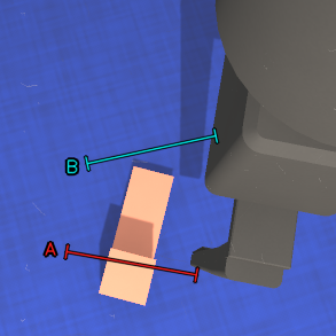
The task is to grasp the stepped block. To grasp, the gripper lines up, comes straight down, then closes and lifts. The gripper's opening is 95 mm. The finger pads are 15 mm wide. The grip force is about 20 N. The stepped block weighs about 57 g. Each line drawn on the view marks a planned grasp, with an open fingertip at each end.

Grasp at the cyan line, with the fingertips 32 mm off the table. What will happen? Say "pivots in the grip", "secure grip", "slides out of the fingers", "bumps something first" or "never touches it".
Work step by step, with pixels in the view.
Open fingertips: [87, 163] and [215, 135]
Way in: clear.
Between the pads: nothing. They close 22 mm short of it.
Answer: never touches it
